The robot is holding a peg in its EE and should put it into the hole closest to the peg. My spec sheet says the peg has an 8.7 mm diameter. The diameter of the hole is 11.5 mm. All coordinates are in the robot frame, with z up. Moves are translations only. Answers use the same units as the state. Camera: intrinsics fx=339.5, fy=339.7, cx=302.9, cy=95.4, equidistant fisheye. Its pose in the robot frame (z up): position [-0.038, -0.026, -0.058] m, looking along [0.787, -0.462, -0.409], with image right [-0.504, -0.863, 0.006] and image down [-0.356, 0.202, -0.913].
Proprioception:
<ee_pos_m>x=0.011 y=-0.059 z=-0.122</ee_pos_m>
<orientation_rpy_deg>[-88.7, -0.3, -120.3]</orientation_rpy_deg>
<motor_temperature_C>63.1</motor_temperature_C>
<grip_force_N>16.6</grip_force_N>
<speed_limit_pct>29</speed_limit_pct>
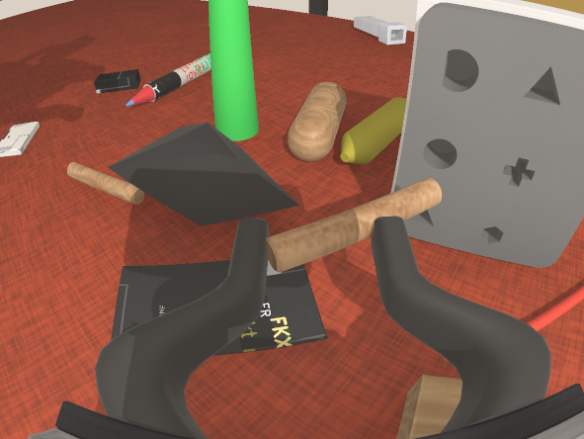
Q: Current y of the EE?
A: -0.059 m

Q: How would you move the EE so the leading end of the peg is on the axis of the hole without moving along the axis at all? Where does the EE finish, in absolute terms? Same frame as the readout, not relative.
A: x=0.012 y=-0.059 z=-0.118
